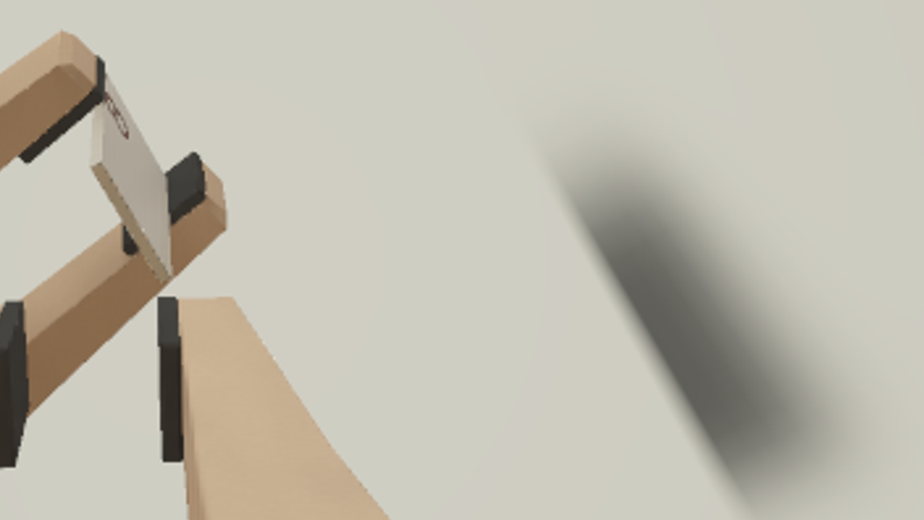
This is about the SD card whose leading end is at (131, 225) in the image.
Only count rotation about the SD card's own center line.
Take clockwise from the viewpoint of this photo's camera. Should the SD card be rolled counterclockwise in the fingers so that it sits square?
yes
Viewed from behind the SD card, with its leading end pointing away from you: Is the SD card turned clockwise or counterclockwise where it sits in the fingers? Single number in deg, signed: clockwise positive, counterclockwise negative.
-16
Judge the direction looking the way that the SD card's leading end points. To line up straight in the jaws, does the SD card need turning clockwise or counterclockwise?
clockwise
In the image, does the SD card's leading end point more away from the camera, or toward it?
toward
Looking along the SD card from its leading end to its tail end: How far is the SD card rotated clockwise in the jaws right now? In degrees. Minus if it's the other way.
16
